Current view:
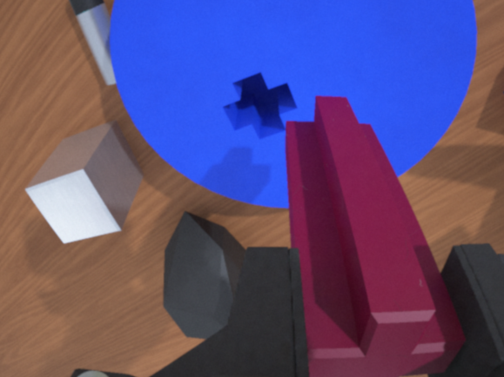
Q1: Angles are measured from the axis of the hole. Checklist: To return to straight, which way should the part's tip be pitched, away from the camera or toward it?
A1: The tip should be pitched 2° toward the camera.

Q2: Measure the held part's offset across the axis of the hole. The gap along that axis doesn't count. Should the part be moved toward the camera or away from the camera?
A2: away from the camera

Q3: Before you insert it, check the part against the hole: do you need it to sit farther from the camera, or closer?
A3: Farther

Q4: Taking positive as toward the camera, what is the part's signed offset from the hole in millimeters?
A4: +8 mm

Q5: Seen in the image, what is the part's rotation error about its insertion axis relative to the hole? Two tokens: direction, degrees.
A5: clockwise 22

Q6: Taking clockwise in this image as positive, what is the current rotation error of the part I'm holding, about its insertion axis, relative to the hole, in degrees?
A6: +22°

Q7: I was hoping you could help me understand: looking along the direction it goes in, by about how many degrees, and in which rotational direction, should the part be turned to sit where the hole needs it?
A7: 22° counterclockwise

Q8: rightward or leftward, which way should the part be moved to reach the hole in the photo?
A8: leftward

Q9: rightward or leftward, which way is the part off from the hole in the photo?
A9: rightward

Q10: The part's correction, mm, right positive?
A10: -20 mm
